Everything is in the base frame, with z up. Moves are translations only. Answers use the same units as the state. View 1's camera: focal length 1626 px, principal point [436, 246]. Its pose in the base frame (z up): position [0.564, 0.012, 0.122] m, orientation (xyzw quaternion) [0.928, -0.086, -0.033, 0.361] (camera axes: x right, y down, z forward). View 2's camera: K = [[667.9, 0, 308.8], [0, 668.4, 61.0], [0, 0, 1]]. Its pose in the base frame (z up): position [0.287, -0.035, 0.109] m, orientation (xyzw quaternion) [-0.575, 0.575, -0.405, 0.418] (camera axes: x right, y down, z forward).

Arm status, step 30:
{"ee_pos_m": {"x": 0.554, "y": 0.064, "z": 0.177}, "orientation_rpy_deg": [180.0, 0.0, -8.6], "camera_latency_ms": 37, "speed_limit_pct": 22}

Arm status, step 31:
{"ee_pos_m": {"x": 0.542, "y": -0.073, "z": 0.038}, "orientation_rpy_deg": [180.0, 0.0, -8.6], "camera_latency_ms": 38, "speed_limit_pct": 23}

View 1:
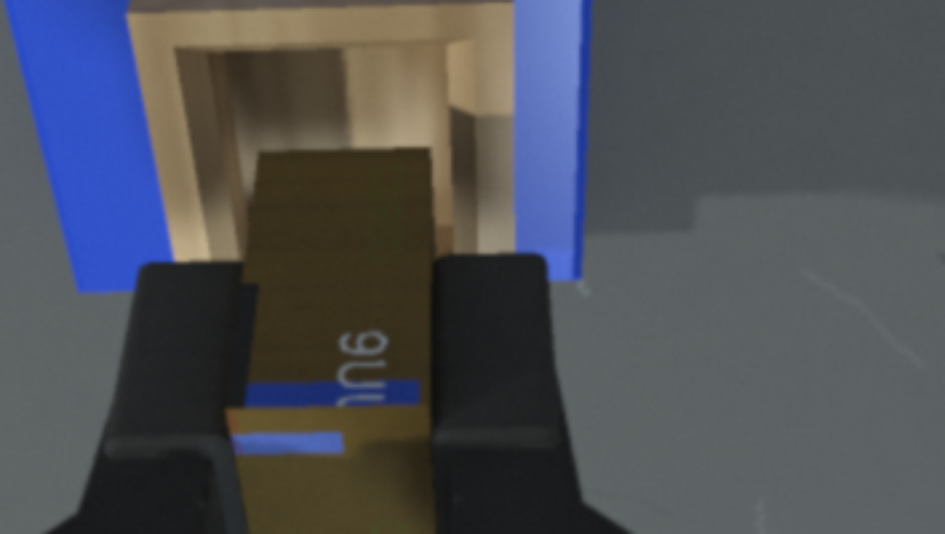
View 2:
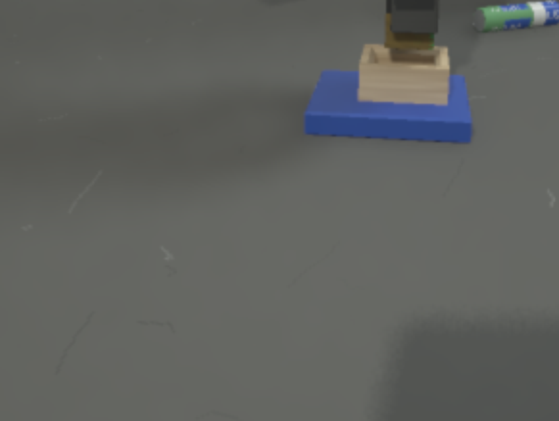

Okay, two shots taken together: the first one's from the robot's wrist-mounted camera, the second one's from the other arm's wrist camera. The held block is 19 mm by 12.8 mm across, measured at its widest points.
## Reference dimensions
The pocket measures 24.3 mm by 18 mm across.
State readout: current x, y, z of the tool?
{"x": 0.542, "y": -0.073, "z": 0.038}
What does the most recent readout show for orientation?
[180.0, 0.0, -8.6]
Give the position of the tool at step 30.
{"x": 0.554, "y": 0.064, "z": 0.177}
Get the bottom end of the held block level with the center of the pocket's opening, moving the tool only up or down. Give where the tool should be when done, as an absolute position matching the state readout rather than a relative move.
{"x": 0.542, "y": -0.073, "z": 0.033}
